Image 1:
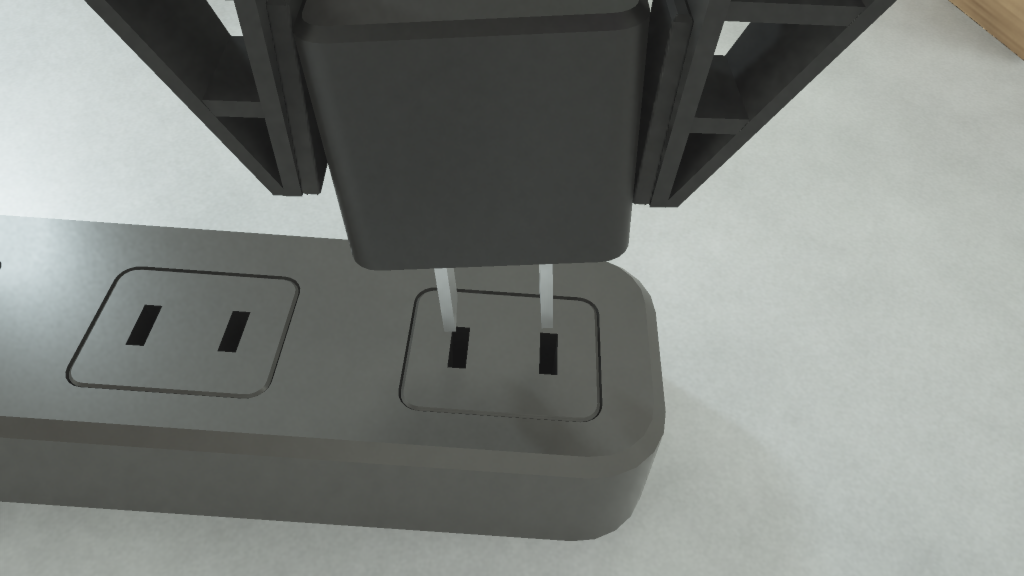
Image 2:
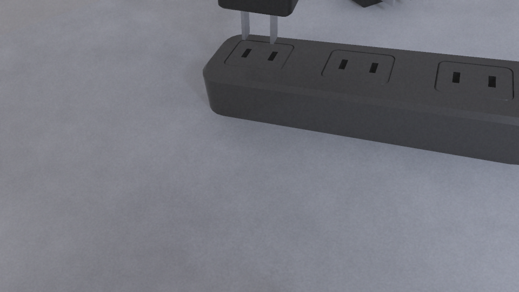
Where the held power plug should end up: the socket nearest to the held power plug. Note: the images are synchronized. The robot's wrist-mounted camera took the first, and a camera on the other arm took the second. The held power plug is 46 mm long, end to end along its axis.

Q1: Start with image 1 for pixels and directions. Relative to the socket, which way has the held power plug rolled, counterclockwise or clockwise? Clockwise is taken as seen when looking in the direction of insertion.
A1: Counterclockwise

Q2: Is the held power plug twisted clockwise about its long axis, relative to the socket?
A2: No

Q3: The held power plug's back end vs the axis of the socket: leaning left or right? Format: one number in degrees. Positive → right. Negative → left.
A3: -5

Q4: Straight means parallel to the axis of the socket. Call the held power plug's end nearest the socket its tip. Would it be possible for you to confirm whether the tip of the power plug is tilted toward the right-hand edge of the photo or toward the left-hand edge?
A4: It is tilted toward the right-hand edge.

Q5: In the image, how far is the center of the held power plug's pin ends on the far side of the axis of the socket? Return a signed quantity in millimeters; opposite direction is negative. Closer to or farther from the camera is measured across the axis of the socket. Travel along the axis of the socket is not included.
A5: -0.1

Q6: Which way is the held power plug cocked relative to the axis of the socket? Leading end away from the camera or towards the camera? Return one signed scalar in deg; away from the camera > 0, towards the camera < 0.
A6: -1
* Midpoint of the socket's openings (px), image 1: [503, 350]
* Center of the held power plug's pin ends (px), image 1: [498, 313]
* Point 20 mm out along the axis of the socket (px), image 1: [510, 249]
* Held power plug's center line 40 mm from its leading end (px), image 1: [476, 38]
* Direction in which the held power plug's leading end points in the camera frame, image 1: [0.04, 0.69, 0.73]
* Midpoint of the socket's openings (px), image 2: [259, 54]
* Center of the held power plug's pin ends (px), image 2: [259, 38]
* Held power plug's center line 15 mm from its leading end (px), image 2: [259, 7]
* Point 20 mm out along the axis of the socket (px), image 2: [254, 13]
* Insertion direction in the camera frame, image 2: [0.10, 0.73, 0.68]
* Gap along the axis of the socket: 8.0 mm
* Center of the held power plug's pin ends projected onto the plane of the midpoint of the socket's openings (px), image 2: [261, 54]
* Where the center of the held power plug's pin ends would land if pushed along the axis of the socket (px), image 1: [496, 350]

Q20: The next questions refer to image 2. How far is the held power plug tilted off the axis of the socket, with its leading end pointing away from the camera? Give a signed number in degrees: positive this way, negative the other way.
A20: 3

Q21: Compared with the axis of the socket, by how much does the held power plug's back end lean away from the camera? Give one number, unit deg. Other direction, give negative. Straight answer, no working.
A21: -3
